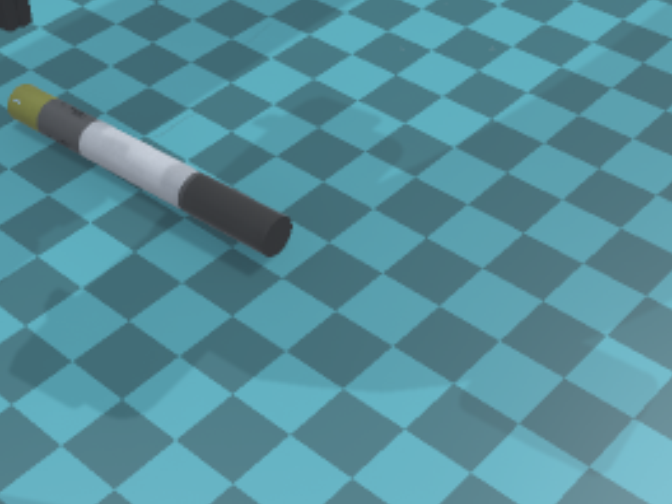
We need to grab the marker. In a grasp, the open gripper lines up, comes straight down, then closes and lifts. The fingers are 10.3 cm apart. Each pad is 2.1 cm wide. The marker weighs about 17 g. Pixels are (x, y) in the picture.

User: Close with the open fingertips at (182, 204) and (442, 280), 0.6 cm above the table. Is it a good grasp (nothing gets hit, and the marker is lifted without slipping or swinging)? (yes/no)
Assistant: no
